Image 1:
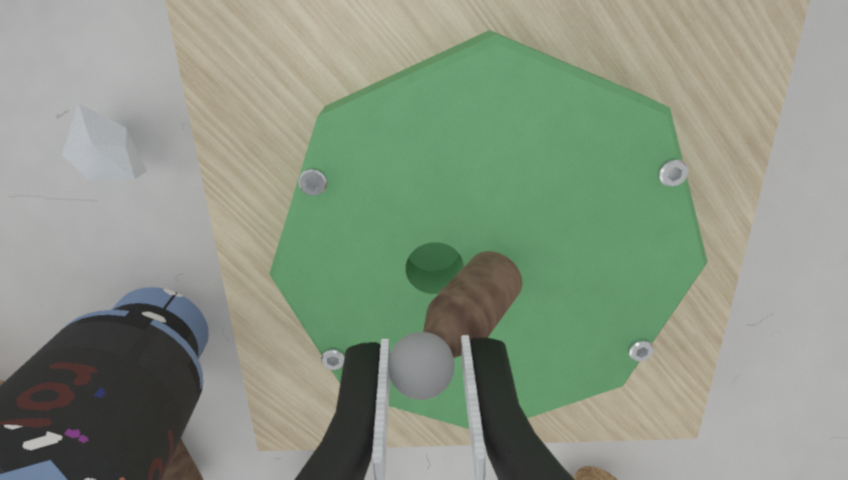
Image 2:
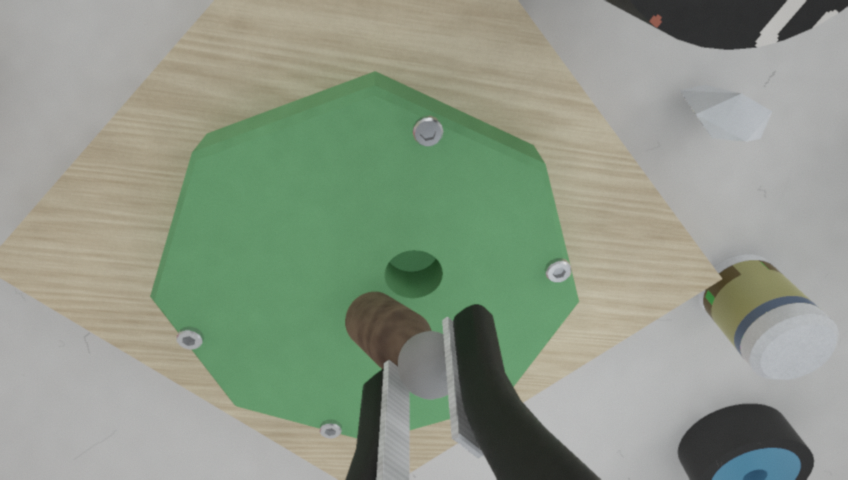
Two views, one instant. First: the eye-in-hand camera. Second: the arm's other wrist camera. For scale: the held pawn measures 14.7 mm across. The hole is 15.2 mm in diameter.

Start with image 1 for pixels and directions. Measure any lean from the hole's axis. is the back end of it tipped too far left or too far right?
left
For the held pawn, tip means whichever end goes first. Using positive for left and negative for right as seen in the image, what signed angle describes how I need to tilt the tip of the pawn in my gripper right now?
31°
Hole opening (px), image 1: (434, 268)
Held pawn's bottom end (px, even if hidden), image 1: (495, 276)
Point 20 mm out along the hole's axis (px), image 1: (437, 311)
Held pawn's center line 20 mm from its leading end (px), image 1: (459, 319)
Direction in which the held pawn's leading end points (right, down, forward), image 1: [0.49, -0.42, 0.76]
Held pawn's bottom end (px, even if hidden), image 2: (371, 318)
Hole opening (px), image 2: (413, 274)
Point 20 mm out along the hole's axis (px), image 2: (417, 325)
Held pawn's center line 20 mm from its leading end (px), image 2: (399, 340)
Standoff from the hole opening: 4.9 mm
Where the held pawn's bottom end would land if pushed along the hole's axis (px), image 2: (372, 306)
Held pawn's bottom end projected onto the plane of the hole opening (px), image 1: (492, 267)
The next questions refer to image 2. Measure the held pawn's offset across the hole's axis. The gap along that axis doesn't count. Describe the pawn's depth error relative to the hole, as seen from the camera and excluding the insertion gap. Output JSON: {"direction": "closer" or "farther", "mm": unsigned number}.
{"direction": "farther", "mm": 10.1}
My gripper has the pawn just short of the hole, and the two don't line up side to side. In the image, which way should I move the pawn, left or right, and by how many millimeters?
Right, 11.0 mm
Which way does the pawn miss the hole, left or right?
left
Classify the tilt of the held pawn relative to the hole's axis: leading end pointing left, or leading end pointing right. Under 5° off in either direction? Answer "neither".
Left
